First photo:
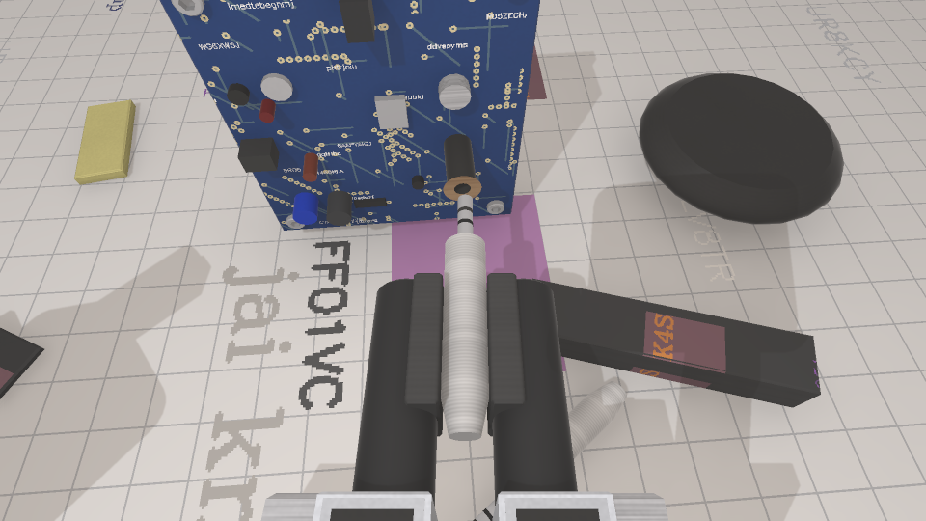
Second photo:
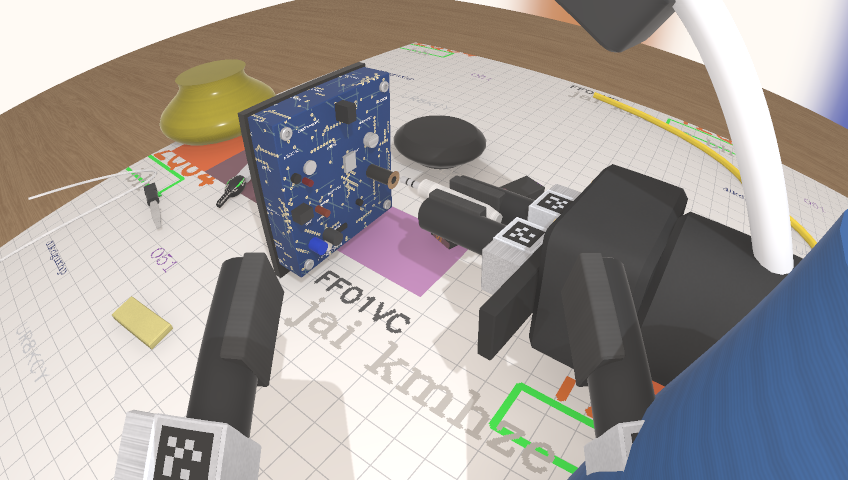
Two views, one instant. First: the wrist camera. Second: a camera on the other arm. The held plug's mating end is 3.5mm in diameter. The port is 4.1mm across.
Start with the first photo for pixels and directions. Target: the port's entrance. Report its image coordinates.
(462, 188)
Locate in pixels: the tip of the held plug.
(465, 197)
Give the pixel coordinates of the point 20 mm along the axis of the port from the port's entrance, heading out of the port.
(470, 257)
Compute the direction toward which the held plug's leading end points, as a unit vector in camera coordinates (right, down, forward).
[0.00, -0.83, 0.56]
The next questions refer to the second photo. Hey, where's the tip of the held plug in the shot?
(401, 178)
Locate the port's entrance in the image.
(393, 180)
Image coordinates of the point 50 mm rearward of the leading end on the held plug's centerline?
(487, 215)
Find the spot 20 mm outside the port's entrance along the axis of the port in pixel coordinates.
(427, 193)
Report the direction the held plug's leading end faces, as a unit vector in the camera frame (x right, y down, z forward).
[-0.76, -0.39, 0.52]
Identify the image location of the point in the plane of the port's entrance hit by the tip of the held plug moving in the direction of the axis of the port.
(393, 175)
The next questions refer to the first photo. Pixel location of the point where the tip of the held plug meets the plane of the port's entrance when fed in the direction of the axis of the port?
(463, 182)
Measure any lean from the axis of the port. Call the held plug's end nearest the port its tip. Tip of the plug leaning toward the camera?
No
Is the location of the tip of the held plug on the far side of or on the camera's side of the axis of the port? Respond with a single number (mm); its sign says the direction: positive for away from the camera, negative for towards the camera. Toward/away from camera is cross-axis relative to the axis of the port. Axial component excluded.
-2.4
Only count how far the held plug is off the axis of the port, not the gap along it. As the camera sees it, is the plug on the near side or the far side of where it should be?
the near side
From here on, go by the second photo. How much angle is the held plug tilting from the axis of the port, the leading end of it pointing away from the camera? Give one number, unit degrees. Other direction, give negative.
6
